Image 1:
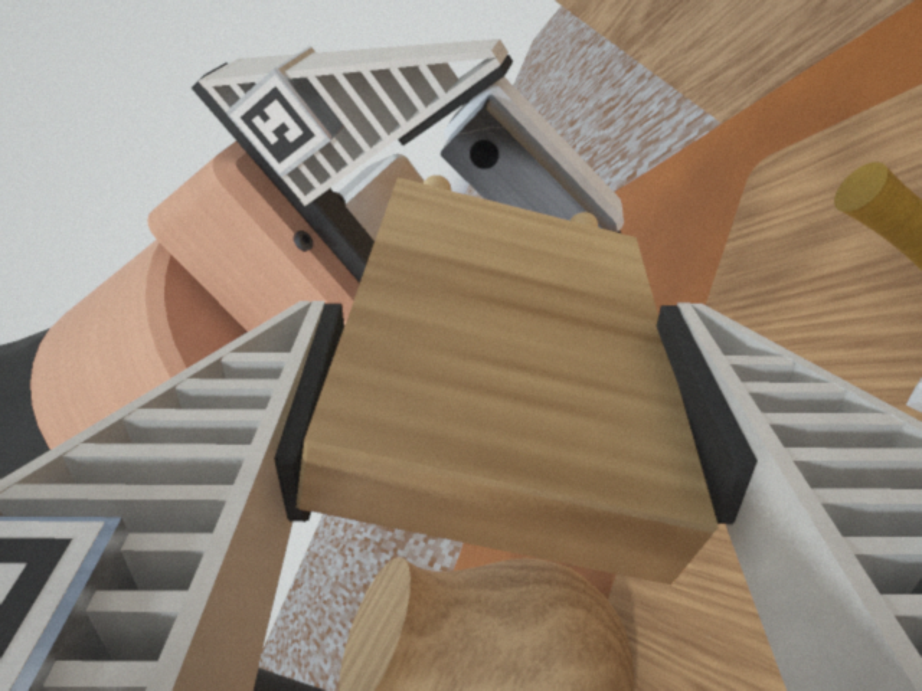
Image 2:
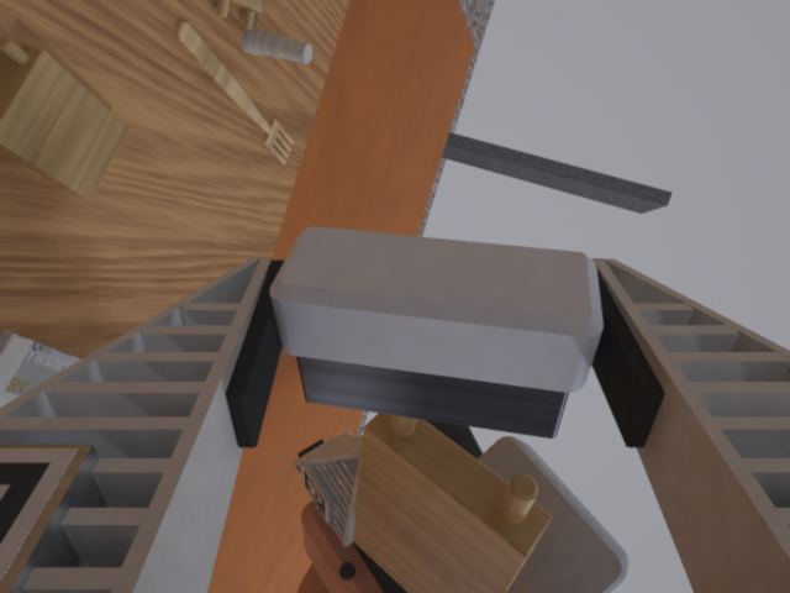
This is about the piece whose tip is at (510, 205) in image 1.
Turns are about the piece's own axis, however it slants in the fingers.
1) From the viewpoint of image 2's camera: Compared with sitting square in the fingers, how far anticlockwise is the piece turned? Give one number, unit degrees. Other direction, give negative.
13.0
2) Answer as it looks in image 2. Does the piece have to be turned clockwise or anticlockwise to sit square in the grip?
Clockwise
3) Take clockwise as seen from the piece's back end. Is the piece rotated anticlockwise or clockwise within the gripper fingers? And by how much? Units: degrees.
Clockwise, 13.0°
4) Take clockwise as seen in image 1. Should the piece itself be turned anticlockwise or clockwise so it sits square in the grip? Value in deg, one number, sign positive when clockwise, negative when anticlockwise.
-13.0
